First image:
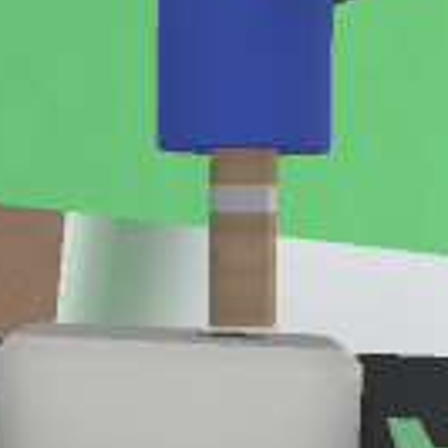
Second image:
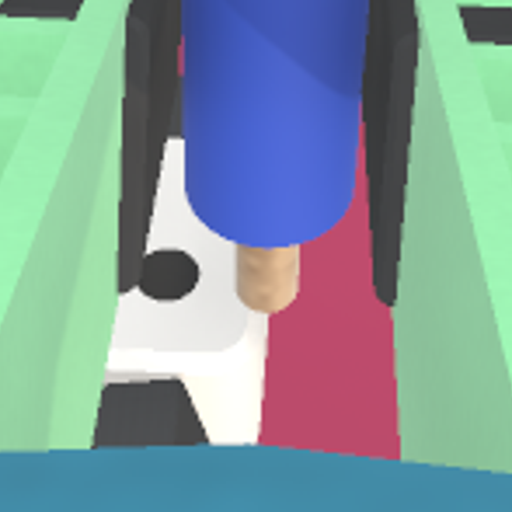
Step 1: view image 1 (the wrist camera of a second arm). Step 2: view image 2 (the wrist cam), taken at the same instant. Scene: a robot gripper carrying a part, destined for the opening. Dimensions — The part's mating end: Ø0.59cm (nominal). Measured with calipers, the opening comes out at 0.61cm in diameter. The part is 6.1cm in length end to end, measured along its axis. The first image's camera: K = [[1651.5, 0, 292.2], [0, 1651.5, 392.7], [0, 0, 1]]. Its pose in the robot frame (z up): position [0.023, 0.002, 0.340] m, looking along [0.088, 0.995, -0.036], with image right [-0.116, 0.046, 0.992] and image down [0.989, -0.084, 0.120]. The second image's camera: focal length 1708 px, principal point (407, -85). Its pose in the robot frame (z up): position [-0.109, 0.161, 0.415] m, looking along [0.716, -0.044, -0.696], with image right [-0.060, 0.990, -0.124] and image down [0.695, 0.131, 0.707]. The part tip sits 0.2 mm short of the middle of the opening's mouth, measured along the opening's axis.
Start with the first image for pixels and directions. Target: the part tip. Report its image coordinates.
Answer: (241, 327)
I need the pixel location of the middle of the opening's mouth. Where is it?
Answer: (230, 335)
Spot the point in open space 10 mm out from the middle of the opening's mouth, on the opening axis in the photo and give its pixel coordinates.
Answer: (236, 211)
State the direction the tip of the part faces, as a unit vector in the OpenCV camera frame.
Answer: [-0.01, 1.00, 0.08]
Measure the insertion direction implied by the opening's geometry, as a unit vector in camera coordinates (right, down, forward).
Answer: [-0.05, 1.00, 0.09]
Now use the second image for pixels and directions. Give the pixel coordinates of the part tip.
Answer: (266, 288)
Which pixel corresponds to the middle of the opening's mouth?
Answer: (167, 274)
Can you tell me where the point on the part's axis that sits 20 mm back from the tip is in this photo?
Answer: (271, 144)
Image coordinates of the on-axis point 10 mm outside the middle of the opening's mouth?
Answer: (164, 208)
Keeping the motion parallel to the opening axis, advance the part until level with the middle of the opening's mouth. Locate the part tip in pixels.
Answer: (266, 290)
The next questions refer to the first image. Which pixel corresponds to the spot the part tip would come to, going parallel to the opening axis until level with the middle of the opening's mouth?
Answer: (241, 330)
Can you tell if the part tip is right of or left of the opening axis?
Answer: Right
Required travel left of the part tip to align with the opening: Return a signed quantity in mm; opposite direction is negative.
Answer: 0.9
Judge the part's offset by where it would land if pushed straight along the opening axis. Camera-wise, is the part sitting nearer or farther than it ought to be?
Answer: farther
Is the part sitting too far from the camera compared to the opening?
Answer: Yes
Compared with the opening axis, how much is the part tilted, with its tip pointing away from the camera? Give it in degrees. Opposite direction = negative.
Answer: -0.2
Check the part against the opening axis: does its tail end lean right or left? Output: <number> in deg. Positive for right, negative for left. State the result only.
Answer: -2.0
